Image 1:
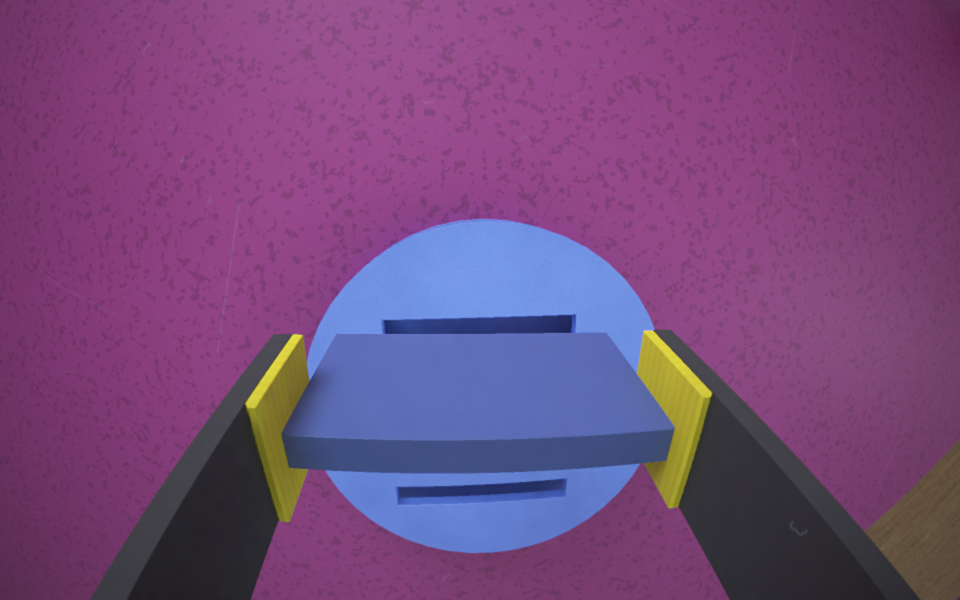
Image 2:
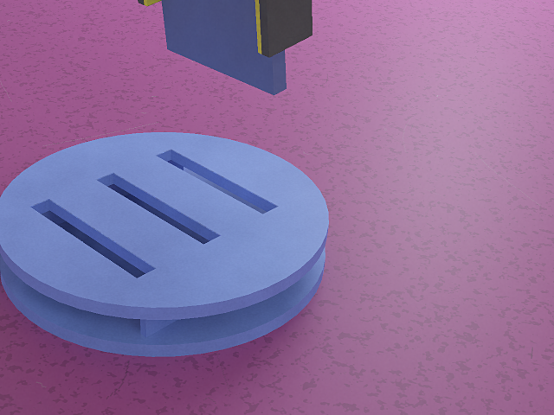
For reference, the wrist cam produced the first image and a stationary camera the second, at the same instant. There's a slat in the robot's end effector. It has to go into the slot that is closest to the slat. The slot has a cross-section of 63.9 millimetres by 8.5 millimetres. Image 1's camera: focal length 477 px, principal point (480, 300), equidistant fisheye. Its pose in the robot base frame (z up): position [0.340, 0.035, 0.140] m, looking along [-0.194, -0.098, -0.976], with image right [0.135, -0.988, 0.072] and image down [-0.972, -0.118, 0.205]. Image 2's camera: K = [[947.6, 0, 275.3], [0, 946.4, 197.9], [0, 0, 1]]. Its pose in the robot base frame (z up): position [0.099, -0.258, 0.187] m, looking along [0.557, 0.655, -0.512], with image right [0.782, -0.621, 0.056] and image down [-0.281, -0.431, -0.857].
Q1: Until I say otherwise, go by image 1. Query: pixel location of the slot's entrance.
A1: (480, 330)
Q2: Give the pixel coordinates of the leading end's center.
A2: (472, 347)
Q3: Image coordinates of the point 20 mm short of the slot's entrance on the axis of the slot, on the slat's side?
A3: (485, 349)
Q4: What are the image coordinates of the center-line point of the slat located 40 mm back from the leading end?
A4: (481, 455)
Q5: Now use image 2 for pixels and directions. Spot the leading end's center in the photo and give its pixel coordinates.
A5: (224, 68)
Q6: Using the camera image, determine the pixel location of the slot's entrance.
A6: (214, 179)
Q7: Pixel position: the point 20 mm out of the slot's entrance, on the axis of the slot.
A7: (215, 136)
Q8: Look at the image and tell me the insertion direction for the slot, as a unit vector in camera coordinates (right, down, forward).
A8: [-0.06, 0.86, 0.51]
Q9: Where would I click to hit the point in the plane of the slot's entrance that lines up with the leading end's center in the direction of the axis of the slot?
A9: (221, 168)
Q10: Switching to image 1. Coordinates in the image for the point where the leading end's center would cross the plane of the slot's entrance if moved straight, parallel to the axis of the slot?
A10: (464, 304)
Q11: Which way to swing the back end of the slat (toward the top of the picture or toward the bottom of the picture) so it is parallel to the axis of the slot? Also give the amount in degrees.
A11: up, 7 deg
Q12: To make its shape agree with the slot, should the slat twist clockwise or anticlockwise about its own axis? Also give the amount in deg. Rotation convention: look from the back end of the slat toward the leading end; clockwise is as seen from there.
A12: anticlockwise, 1 deg
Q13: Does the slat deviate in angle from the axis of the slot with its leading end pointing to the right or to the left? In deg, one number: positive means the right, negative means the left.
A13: 1
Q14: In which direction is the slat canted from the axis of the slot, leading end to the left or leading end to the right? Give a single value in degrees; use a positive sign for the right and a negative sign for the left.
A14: 1
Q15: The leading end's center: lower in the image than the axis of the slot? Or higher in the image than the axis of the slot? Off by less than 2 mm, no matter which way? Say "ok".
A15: higher
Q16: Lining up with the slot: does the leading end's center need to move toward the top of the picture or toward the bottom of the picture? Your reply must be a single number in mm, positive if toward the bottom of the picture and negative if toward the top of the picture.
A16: 9
